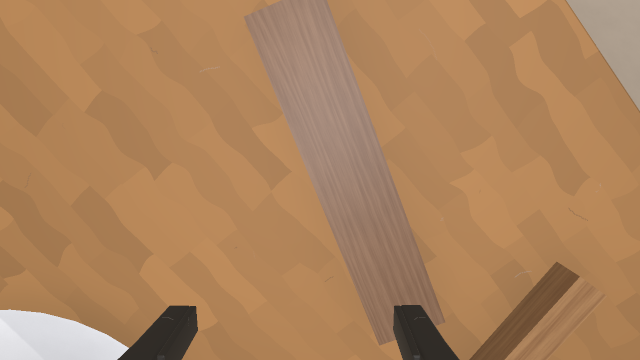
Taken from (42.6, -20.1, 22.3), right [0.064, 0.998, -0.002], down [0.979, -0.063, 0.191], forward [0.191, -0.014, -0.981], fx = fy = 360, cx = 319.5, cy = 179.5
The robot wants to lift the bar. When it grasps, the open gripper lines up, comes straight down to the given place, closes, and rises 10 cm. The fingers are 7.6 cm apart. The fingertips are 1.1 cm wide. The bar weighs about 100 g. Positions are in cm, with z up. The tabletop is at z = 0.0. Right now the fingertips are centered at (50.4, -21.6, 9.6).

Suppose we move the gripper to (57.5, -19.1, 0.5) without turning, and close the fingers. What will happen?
A finger catches its edge, and pushes it aside.

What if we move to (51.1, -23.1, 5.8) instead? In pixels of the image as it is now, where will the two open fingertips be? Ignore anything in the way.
(194, 288) and (347, 288)

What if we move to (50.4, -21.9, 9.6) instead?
(189, 318) and (385, 318)

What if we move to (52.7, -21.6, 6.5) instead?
(225, 324) and (381, 323)
